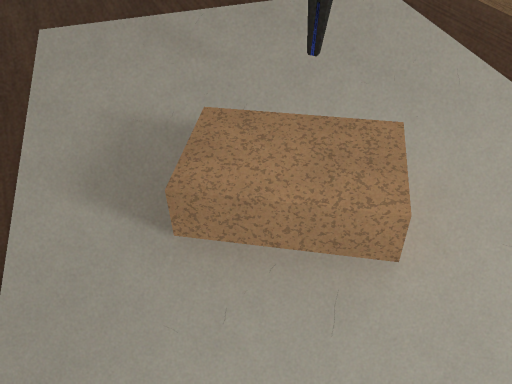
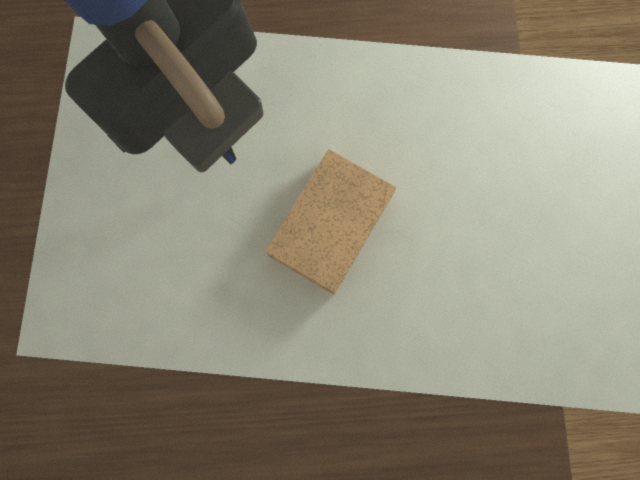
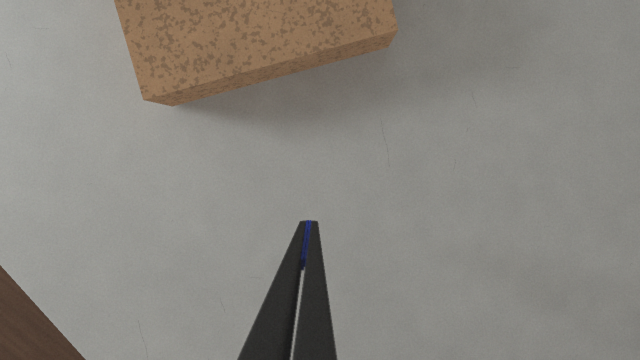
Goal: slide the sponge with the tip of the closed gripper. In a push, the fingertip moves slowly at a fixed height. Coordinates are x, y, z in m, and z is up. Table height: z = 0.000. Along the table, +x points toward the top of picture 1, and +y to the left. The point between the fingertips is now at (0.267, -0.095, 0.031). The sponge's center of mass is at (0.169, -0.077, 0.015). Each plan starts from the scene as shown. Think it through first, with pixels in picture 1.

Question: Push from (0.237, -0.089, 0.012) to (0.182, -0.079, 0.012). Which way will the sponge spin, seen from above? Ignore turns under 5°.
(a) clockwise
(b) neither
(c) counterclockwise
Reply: Center of mass: (292, 177)
Path: (306, 107) to (295, 164)
The line of the push goes through the center of mass.
That leaves almost no lever to turn it.
Answer: b

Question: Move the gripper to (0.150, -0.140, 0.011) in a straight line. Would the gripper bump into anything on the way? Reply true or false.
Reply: Path of the gripper's tip: (313, 55) to (429, 207)
Height above the table: 0.031 m to 0.011 m
After 0.075 m, a finger hits the sponge at (379, 134).
Answer: true

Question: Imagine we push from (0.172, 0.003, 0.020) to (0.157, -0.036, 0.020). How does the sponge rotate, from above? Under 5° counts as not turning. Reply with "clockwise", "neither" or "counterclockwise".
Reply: Center of mass: (292, 177)
Path: (131, 166) to (207, 185)
Looking along the push, its line passes 0.026 m right of the center of mass.
Pushing on the right turns it counterclockwise.
Answer: counterclockwise

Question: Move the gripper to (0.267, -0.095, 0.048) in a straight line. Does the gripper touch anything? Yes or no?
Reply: Path of the gripper's tip: (313, 55) to (314, 28)
Height above the table: 0.031 m to 0.048 m
Nothing is in the way.
Answer: No

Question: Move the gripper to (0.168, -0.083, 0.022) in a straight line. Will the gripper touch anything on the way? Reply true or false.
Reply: Path of the gripper's tip: (313, 55) to (305, 167)
Height above the table: 0.031 m to 0.022 m
After 0.064 m, a finger hits the sponge at (313, 119).
Answer: true
